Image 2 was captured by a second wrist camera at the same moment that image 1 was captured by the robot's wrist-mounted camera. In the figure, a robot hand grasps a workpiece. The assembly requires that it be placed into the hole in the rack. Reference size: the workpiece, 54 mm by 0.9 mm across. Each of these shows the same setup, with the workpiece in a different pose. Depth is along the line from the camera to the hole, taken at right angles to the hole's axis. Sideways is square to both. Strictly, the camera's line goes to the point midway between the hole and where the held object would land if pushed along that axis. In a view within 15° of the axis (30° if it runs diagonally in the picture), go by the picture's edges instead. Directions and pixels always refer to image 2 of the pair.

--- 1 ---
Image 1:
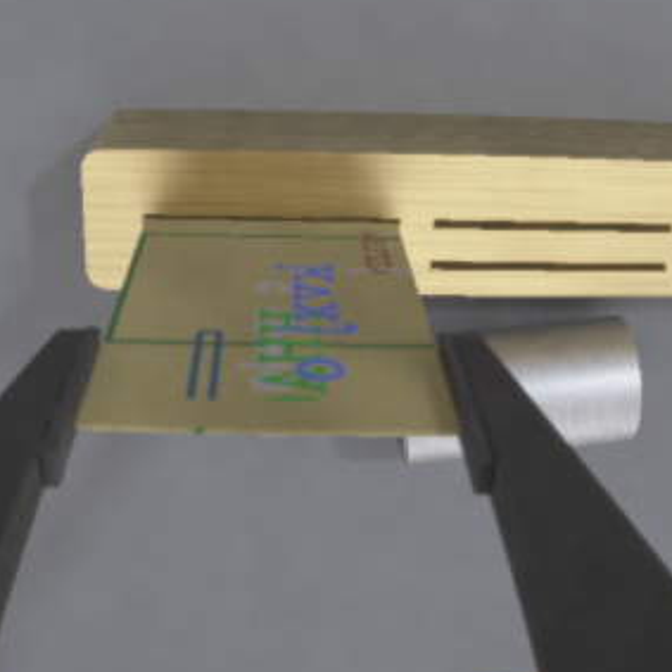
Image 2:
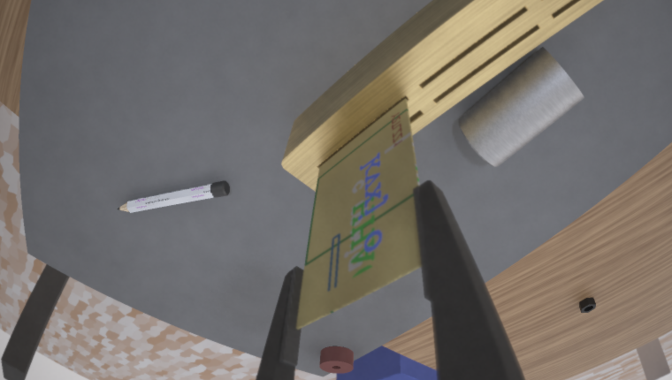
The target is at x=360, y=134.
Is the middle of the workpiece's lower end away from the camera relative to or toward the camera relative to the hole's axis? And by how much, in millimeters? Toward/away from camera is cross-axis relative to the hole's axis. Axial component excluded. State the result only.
0.0 mm
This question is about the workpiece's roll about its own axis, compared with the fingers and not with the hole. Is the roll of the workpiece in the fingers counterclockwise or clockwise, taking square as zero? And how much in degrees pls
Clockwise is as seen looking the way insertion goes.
0 degrees
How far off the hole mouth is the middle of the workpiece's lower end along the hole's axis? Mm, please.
0.2 mm

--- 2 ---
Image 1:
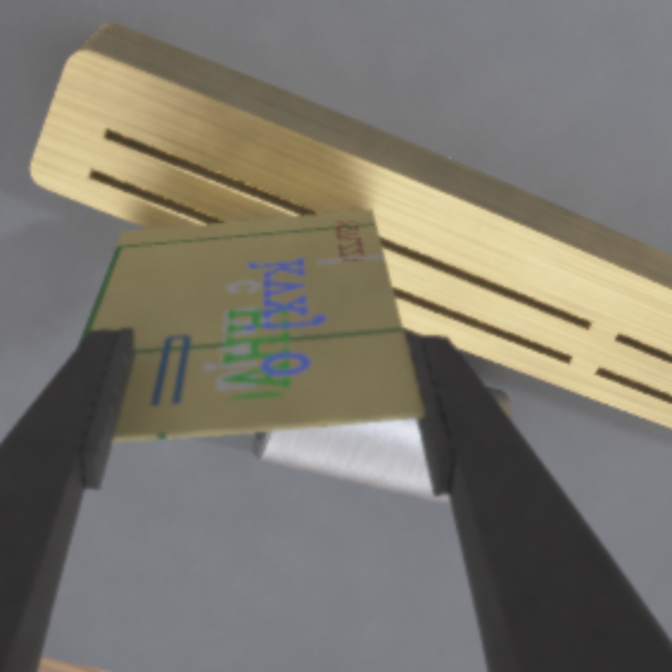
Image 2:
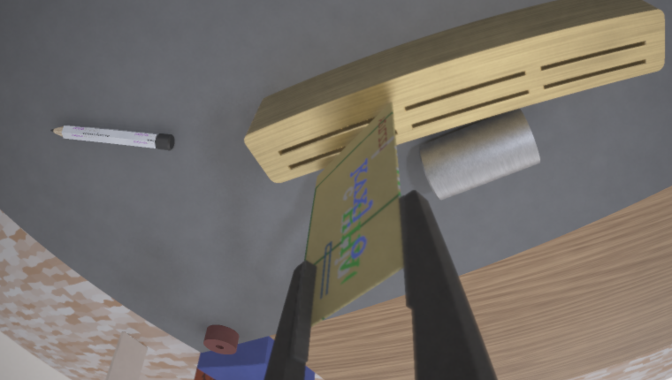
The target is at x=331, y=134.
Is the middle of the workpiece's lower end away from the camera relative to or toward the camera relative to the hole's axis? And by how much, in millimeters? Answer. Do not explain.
Away, 1.9 mm
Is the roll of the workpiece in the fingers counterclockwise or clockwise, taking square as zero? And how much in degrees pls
Counterclockwise, 6 degrees
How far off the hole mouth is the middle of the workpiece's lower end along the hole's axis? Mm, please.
1.3 mm

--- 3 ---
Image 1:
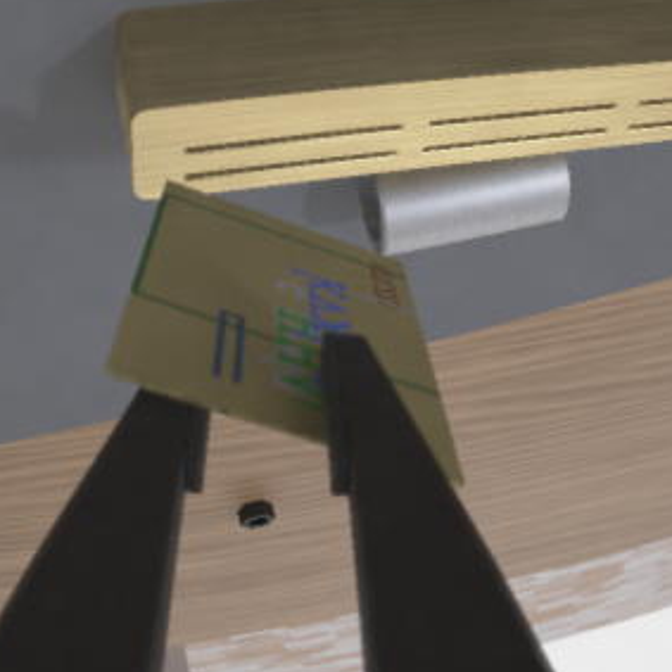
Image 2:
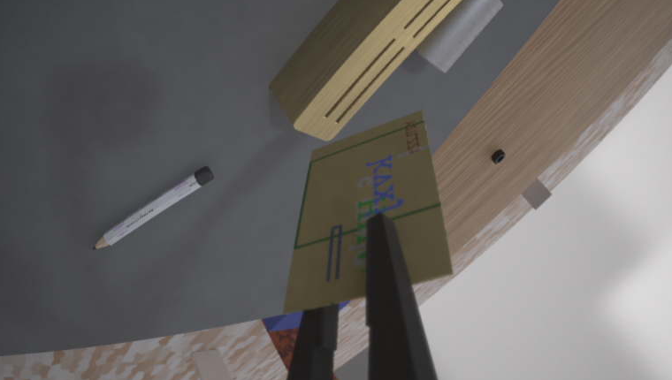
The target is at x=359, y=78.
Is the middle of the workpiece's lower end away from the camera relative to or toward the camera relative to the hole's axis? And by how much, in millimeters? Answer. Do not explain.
Toward, 9.9 mm
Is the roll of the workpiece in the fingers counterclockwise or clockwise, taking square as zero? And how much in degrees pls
Clockwise, 20 degrees
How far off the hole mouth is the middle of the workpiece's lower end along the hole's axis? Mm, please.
35.4 mm

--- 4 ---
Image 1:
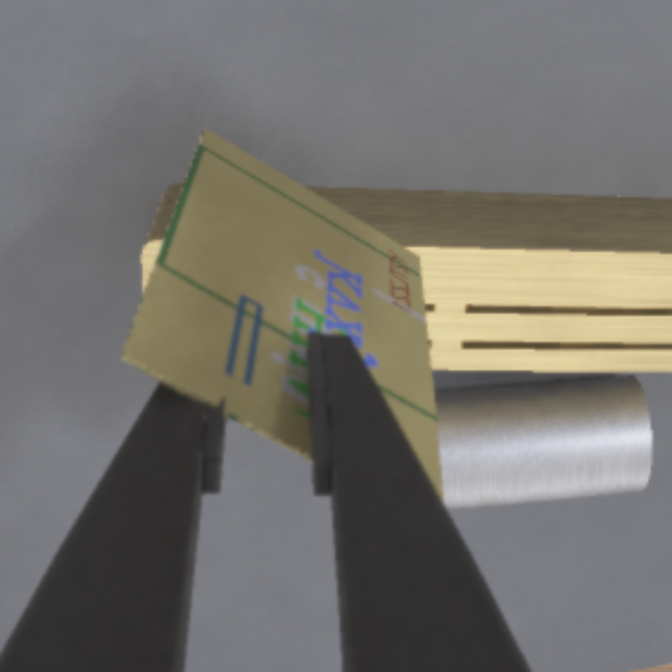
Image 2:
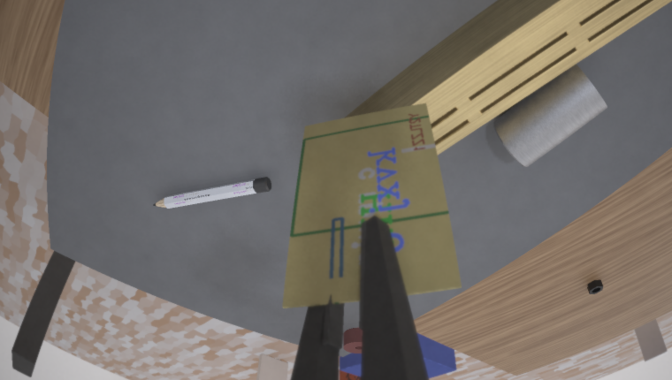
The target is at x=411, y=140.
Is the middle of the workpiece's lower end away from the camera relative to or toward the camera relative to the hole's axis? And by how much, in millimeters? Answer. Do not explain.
Toward, 24.0 mm
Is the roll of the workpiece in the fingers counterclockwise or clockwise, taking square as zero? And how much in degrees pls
Clockwise, 31 degrees
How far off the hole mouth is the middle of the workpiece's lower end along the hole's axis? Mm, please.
9.9 mm

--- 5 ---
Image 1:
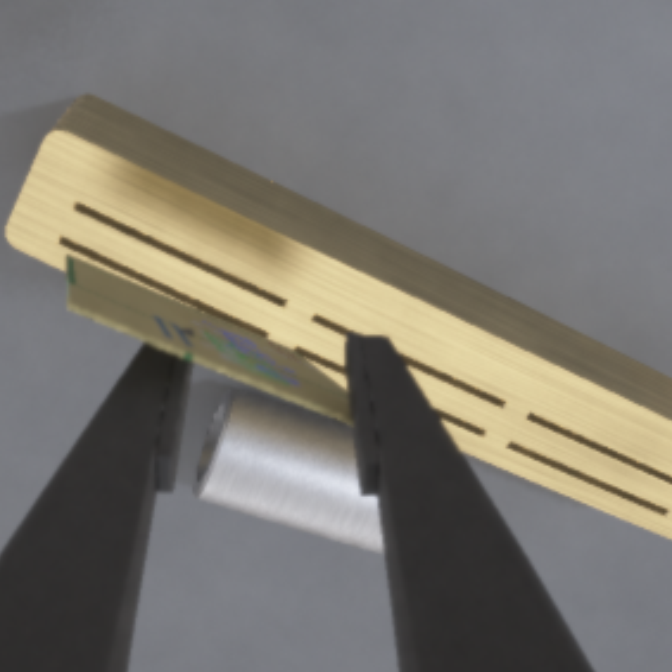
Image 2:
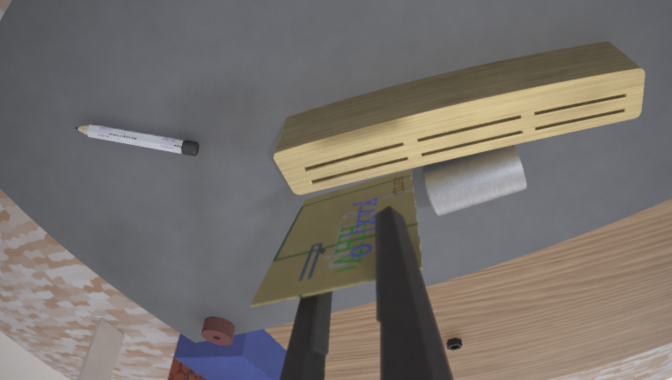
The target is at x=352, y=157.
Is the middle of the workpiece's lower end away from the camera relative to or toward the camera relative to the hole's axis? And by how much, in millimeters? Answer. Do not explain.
Away, 0.3 mm
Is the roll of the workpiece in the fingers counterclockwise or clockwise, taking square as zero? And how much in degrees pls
Clockwise, 23 degrees
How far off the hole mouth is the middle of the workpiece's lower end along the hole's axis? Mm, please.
21.6 mm

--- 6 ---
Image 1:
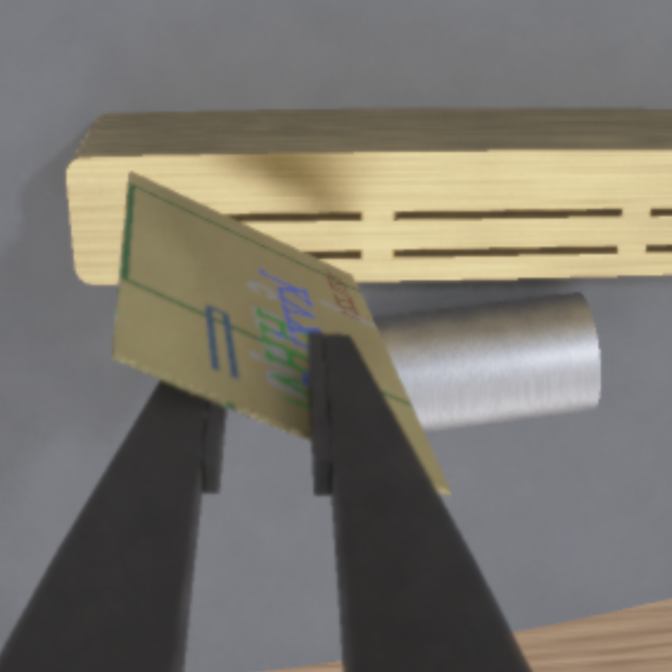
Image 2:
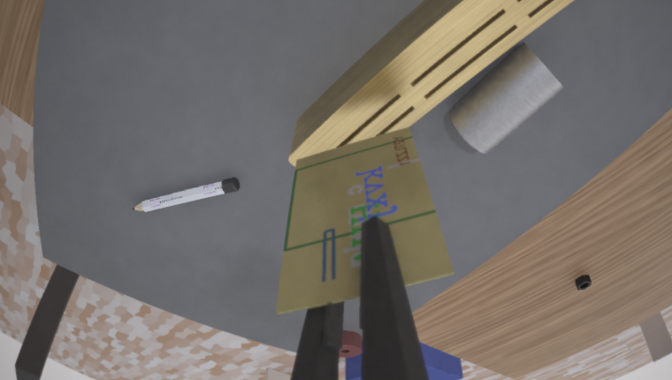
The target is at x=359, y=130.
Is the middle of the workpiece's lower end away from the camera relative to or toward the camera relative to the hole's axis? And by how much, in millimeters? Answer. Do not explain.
Toward, 4.1 mm
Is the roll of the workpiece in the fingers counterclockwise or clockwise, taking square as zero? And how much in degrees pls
Clockwise, 27 degrees
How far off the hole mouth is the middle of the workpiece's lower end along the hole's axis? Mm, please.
17.1 mm
